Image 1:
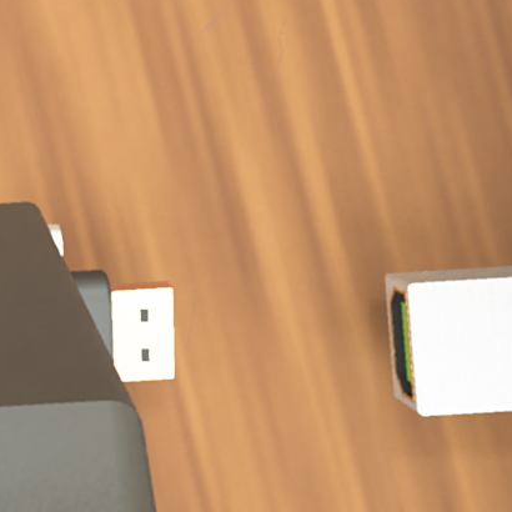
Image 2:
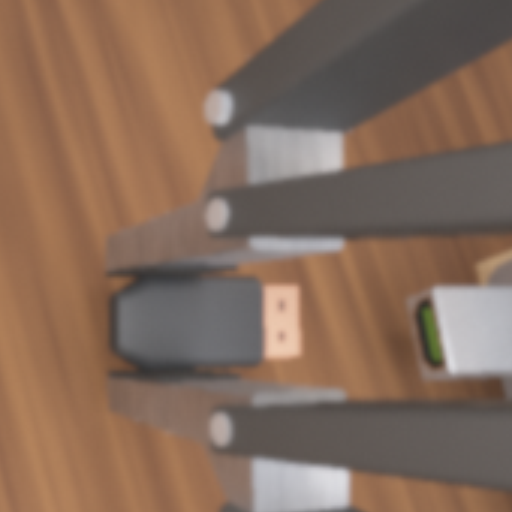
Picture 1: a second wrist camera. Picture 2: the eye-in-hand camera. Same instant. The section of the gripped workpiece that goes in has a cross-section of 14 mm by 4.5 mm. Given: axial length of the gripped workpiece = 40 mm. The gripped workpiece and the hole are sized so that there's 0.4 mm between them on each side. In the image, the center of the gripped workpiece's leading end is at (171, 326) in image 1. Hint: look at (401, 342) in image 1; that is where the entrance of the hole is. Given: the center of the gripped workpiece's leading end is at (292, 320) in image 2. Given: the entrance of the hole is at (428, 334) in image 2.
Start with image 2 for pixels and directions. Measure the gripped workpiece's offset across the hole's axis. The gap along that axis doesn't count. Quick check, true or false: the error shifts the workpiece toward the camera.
False

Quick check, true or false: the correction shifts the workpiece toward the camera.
True

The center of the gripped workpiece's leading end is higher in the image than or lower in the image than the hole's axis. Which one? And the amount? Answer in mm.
3.5 mm higher

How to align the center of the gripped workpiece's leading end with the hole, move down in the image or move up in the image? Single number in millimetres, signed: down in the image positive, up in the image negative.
3.5

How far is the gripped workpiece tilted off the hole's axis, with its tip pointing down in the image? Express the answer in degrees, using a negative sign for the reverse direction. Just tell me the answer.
0

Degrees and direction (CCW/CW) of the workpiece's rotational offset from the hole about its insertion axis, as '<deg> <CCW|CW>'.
14 CW

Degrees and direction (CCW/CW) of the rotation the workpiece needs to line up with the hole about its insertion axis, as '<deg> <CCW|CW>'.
14 CCW
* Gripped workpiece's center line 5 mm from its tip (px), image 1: (136, 328)
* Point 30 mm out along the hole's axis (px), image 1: (193, 354)
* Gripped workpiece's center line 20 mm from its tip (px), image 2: (206, 322)
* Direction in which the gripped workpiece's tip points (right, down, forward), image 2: [0.94, -0.02, 0.35]
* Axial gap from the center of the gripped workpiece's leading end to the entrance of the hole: 32.6 mm
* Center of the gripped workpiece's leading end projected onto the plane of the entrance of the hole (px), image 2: (419, 318)
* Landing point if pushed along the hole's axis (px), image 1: (394, 313)
